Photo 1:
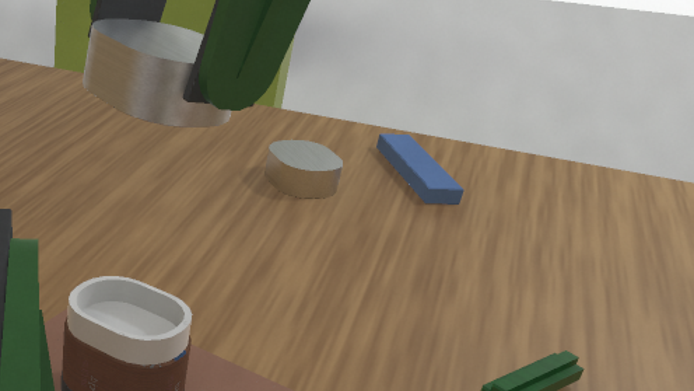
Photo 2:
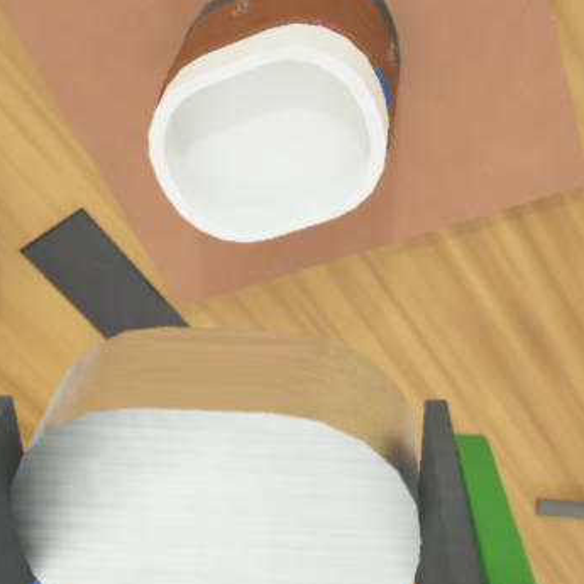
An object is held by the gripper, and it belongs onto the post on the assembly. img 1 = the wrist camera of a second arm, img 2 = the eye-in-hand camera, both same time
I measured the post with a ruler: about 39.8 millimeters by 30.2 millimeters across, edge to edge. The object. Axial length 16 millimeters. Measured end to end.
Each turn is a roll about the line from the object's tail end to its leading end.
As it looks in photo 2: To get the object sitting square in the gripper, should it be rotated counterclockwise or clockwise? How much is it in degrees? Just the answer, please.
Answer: 0°
